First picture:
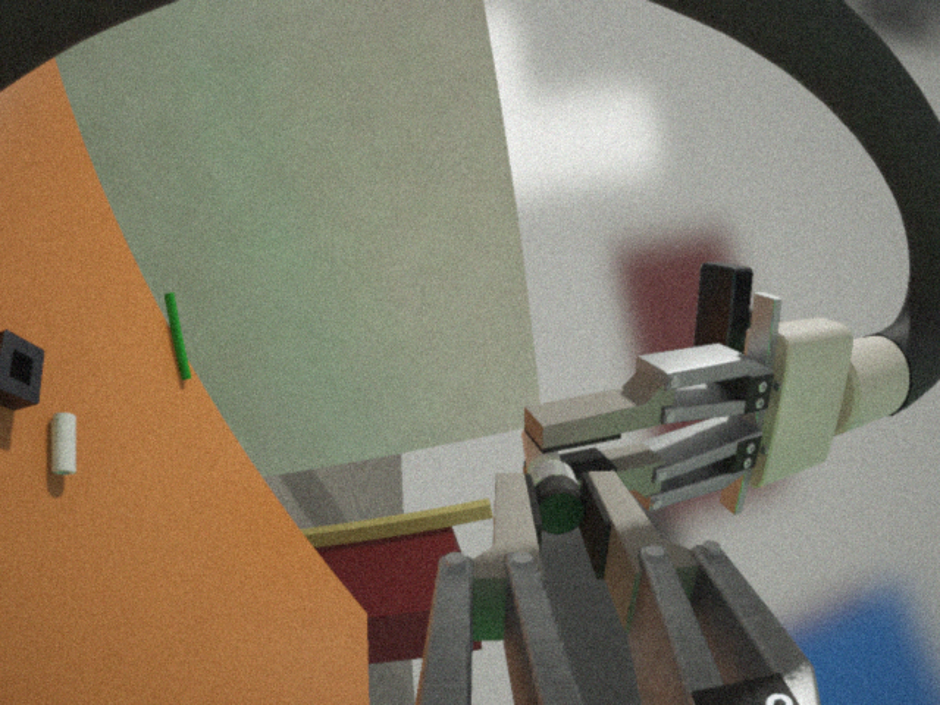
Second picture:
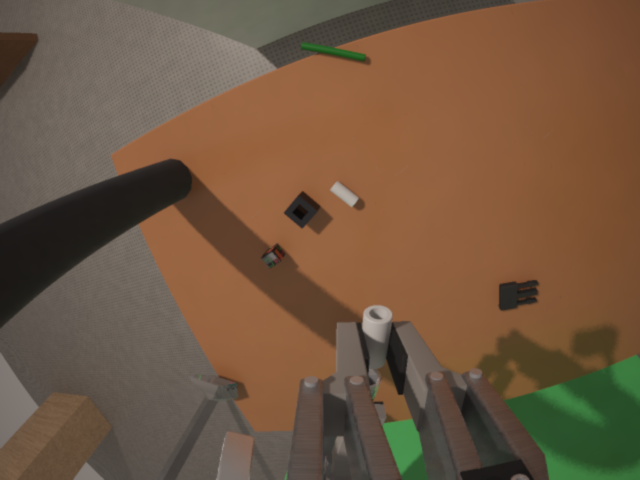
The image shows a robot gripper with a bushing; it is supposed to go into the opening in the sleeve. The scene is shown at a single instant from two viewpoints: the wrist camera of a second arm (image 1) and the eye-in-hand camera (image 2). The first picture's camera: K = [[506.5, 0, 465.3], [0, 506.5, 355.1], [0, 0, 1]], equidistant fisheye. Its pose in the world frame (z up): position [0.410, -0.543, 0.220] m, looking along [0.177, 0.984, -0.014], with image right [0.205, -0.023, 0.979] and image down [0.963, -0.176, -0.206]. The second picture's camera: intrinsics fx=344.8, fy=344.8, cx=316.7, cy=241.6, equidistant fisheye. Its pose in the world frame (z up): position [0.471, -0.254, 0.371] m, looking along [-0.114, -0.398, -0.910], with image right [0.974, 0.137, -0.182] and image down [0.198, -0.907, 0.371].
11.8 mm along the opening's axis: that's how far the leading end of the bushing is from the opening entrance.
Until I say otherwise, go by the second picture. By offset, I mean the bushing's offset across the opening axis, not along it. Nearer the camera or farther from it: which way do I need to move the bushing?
Nearer the camera.
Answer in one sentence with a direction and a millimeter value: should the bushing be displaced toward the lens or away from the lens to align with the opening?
It should be displaced 0.8 mm toward the lens.
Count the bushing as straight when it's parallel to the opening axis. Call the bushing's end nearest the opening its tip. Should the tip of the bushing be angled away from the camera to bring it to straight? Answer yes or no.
no
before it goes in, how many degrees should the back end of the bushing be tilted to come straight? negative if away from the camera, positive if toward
-3°
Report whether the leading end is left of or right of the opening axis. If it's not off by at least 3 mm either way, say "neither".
neither
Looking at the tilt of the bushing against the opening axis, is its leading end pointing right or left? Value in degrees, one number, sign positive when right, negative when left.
7
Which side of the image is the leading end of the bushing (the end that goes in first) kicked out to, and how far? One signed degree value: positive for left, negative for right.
-7°
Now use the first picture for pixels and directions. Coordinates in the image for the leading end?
[544, 470]
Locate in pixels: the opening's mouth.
[550, 481]
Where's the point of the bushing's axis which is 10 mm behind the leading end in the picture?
[542, 457]
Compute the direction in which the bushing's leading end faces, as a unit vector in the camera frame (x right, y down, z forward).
[-0.03, 0.31, -0.95]
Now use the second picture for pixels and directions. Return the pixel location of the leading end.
[372, 359]
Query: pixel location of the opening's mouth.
[365, 375]
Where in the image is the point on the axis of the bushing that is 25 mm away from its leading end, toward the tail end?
[377, 321]
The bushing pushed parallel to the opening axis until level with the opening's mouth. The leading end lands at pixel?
[367, 374]
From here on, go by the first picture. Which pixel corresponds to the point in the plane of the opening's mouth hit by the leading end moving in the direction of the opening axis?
[548, 483]
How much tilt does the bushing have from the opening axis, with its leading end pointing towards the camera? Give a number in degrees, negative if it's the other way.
-7
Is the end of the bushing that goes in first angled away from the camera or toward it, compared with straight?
away
